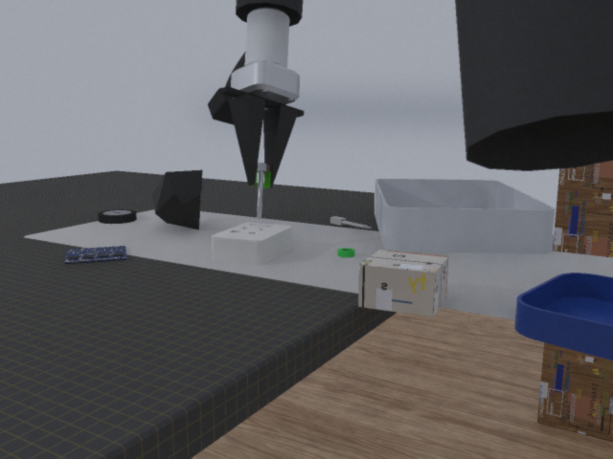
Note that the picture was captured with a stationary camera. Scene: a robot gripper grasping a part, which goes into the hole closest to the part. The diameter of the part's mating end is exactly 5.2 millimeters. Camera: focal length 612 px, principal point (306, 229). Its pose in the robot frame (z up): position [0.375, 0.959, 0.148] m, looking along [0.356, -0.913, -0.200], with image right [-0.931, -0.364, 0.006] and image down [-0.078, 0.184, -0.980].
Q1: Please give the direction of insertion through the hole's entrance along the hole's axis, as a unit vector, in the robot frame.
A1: [0.00, 0.00, -1.00]
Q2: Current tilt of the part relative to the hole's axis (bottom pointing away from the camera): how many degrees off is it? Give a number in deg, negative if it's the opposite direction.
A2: -18
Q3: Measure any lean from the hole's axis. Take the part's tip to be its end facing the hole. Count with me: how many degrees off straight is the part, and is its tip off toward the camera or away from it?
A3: 18 degrees, toward the camera.
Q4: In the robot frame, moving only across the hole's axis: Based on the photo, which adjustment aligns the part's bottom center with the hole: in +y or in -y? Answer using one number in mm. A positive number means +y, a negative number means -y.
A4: 2
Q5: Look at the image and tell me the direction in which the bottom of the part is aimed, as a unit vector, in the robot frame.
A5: [-0.08, 0.30, -0.95]
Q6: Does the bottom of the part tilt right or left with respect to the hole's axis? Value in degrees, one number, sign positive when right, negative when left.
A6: -3
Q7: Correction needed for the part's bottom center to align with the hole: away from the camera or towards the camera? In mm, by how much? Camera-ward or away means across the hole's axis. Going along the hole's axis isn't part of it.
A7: Can't tell exactly from this view: somewhere between 7 mm towards and 14 mm away. I'd look again from closer, or from another side.
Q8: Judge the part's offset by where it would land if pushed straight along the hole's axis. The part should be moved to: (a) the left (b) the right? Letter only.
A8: b
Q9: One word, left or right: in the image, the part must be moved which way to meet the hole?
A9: right
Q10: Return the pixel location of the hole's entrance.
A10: (261, 229)
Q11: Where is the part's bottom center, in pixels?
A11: (259, 219)
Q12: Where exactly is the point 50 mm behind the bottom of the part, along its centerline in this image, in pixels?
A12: (261, 170)
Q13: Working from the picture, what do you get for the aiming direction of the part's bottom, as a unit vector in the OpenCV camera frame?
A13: [-0.04, 0.99, -0.12]
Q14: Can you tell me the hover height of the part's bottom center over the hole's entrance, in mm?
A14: 10 mm
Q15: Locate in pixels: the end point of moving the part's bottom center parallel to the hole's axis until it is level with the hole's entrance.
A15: (259, 228)
